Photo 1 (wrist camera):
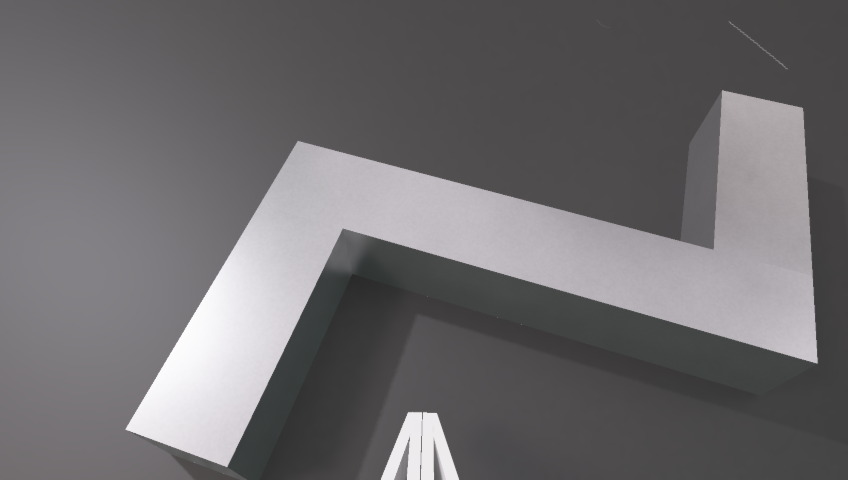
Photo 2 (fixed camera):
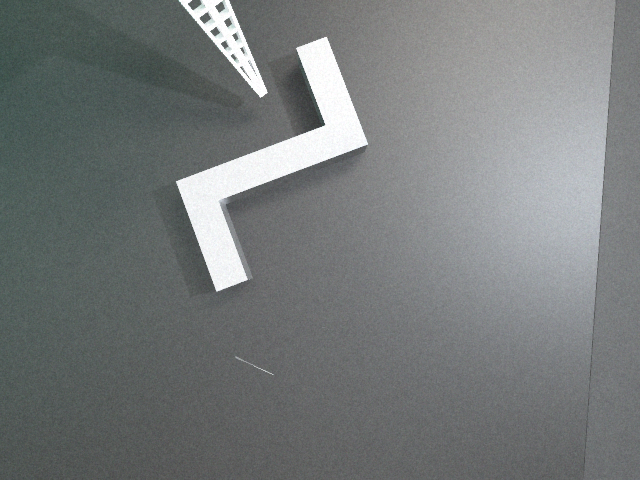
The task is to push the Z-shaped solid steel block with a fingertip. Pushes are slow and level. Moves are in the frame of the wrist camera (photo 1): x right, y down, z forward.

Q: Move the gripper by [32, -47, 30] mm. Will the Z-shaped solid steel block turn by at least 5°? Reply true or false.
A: false
